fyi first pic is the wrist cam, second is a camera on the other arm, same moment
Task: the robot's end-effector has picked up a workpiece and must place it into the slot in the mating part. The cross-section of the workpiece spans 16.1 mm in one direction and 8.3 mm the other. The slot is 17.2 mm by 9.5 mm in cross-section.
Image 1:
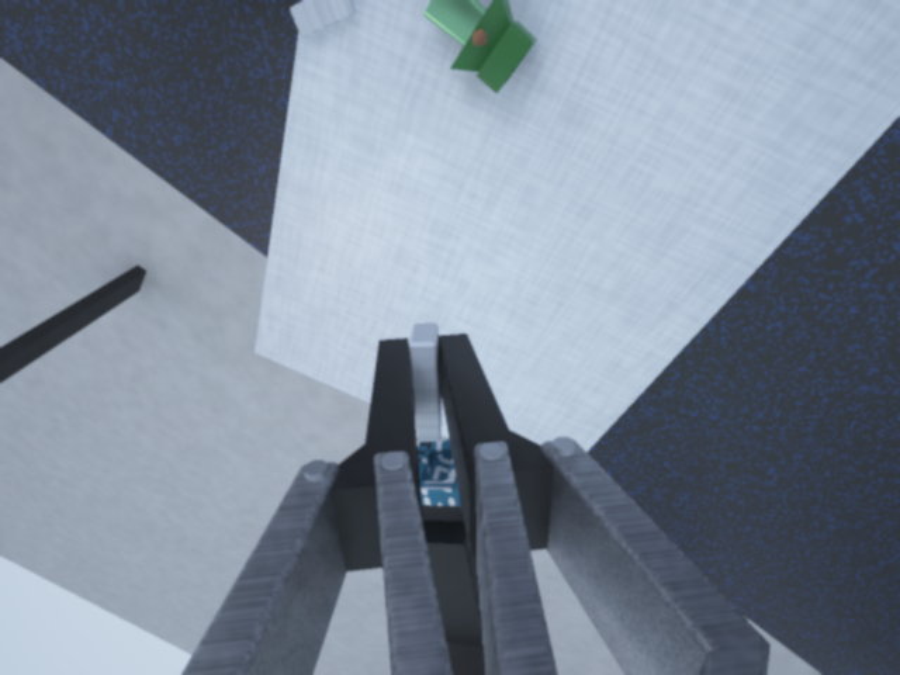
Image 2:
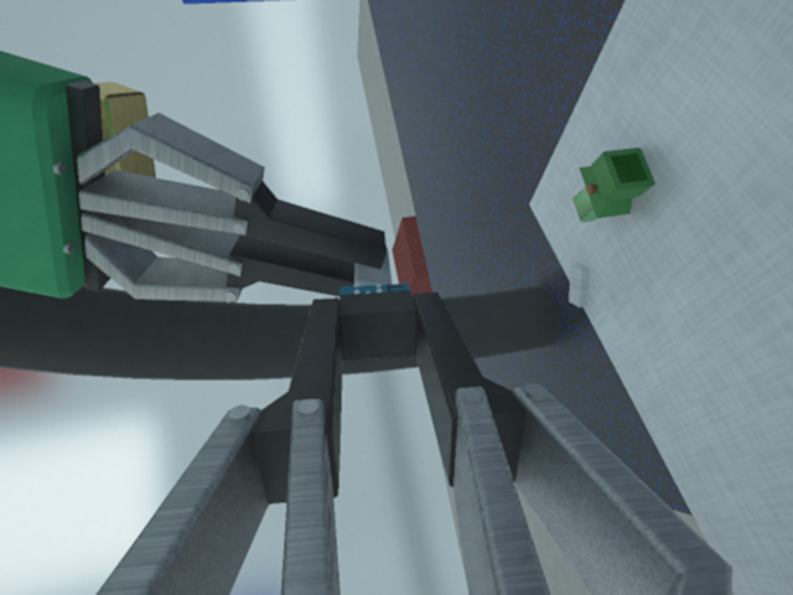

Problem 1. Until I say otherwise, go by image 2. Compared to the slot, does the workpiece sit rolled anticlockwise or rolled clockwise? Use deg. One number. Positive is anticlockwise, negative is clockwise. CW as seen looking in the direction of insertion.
10
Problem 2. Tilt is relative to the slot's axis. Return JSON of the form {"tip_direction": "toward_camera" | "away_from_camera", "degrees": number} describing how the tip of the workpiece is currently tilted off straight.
{"tip_direction": "away_from_camera", "degrees": 8}
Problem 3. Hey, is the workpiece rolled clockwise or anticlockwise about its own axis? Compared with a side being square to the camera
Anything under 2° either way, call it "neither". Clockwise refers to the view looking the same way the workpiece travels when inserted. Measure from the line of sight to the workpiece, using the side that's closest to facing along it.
anticlockwise
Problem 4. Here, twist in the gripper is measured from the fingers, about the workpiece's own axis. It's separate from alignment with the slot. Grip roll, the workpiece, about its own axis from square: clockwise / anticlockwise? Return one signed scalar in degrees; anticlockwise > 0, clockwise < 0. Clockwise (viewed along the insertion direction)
-8
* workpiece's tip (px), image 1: x=430, y=429
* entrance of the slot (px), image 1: x=437, y=462
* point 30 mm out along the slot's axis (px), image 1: x=420, y=392
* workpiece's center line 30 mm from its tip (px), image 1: x=425, y=352
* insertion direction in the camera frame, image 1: [0.18, 0.88, 0.43]
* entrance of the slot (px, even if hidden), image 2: x=375, y=306
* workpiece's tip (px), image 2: x=373, y=290
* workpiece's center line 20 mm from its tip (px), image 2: x=372, y=268
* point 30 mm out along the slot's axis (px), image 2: x=371, y=277
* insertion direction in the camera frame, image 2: [0.09, 0.44, -0.90]
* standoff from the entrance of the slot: 14.9 mm
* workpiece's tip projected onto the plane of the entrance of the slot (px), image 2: x=375, y=305
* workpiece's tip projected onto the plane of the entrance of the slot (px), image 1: x=437, y=462
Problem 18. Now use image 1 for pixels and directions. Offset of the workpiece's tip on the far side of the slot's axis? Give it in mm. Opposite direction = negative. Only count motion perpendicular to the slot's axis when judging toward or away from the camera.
-0.1
